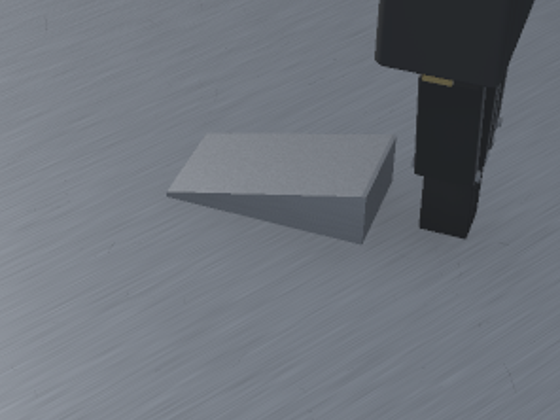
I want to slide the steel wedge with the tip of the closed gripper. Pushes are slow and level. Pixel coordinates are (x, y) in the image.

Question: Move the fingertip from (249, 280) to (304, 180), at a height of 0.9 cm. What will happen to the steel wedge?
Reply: It slides along with almost no turn.

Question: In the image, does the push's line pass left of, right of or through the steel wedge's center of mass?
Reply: Through it
